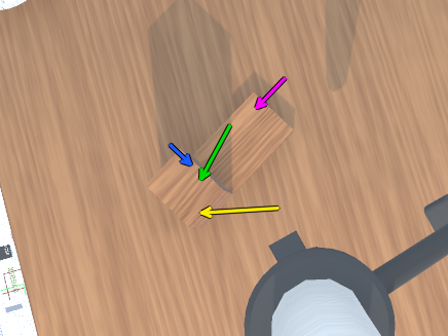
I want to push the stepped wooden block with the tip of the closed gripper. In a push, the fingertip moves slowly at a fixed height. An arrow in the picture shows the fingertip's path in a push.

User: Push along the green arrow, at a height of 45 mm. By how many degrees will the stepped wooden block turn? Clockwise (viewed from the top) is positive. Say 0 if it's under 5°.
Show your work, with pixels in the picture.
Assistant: The push goes from (229, 126) to (201, 178).
In the picture, it goes mostly down.
The center of mass is at (204, 178).
The push's line passes through the center of mass.
Pushing down, through the center of mass, slides it with almost no turn.
Answer: 0
